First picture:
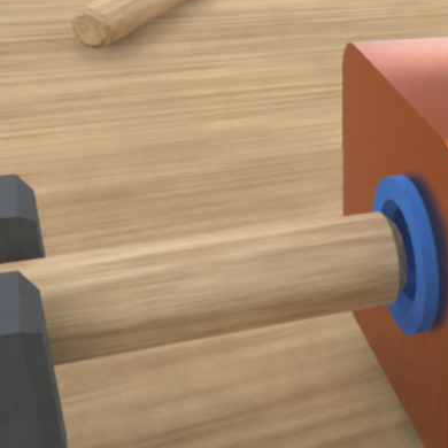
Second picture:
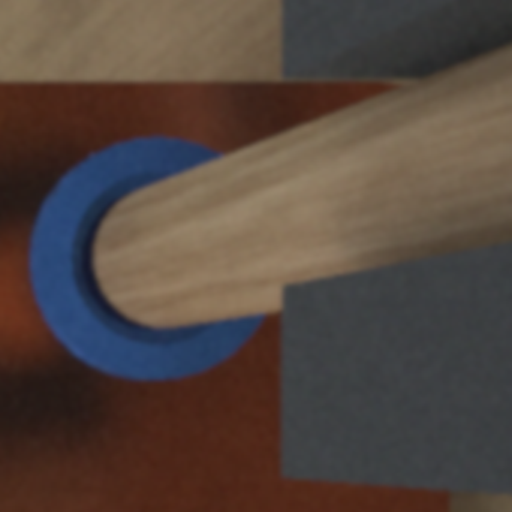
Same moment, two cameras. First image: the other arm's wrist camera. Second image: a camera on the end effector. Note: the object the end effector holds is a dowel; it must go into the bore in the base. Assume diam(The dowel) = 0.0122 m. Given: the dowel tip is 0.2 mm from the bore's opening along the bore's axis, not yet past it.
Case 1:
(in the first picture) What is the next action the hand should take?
It's lined up and straight, so push it straight in.
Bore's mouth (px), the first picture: (396, 256)
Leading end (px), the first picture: (395, 255)
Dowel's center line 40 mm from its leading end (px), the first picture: (56, 310)
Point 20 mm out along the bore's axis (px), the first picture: (240, 281)
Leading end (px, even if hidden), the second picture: (157, 258)
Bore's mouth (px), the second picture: (157, 258)
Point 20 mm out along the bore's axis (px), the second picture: (264, 229)
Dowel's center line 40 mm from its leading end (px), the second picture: (415, 188)
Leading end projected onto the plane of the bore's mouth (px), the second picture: (157, 258)
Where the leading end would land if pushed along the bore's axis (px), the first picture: (396, 255)
